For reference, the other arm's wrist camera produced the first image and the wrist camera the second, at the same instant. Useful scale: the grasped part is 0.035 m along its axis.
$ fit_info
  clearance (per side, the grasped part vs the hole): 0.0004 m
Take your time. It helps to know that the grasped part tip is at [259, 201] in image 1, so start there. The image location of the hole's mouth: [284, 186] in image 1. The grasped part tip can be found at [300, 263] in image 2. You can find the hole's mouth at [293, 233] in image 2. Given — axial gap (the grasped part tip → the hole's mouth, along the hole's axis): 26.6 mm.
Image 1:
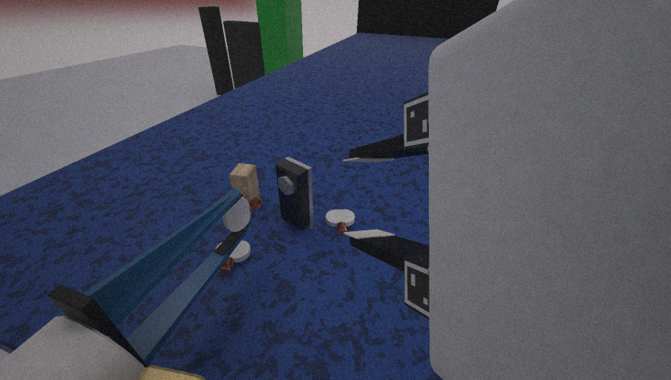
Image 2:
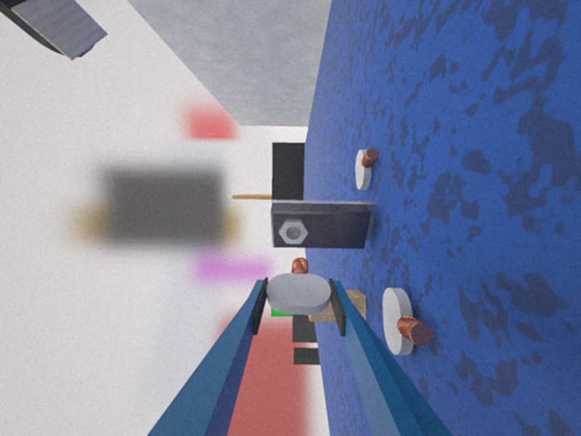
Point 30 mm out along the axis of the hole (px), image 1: [259, 201]
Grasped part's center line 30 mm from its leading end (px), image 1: [230, 217]
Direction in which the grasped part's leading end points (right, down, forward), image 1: [0.62, -0.40, 0.68]
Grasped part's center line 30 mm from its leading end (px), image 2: [297, 301]
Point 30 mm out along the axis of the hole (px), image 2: [292, 259]
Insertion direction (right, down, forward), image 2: [0.00, -0.48, 0.88]
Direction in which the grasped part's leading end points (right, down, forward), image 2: [0.05, -0.48, 0.88]
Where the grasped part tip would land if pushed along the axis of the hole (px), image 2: [299, 239]
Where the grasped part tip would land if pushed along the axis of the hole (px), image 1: [281, 188]

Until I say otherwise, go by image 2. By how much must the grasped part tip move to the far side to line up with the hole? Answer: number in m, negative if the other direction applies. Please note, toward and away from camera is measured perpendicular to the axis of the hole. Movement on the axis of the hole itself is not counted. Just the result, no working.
-0.0052

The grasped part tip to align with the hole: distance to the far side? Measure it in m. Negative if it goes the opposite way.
-0.0052

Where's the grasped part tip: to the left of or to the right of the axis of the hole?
Right

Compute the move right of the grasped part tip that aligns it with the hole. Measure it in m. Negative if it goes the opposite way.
-0.0045

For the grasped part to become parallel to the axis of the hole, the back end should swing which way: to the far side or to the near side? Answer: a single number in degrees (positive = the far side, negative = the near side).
0

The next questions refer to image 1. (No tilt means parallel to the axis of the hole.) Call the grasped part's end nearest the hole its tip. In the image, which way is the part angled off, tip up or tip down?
Tip down

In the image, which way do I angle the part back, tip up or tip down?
Tip up
